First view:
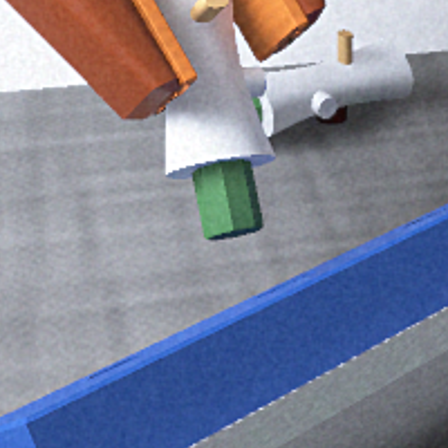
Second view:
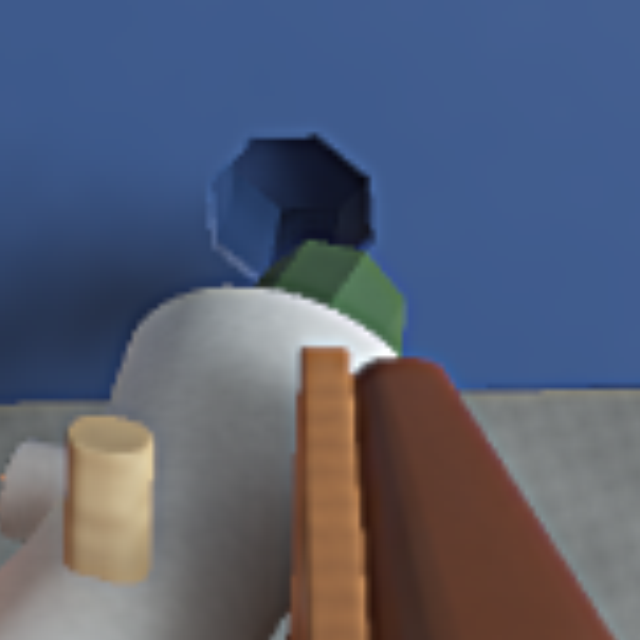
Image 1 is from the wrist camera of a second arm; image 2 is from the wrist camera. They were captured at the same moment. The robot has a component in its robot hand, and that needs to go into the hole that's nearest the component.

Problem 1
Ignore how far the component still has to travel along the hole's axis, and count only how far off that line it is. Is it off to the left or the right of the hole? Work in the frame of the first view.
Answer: left

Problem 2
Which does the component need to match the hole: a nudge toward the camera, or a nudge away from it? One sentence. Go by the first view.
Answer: It needs a nudge away from the camera.

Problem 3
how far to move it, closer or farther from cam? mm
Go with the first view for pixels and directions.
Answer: farther, 0.6 mm

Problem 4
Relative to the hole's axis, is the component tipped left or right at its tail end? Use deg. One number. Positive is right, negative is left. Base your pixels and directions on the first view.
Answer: 12

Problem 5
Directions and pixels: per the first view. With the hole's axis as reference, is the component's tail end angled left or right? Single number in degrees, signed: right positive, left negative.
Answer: 12

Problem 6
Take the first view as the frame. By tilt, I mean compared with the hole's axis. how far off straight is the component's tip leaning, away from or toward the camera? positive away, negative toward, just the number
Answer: -7°
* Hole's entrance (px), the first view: [283, 285]
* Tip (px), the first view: [234, 234]
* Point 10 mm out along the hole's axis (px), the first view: [256, 222]
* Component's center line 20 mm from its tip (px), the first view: [208, 102]
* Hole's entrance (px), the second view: [290, 212]
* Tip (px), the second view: [335, 308]
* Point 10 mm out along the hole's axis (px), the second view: [274, 292]
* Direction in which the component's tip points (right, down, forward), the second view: [0.34, -0.25, 0.91]
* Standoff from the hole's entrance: 9.7 mm
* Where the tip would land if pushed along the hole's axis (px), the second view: [347, 229]
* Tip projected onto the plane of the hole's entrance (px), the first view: [261, 295]
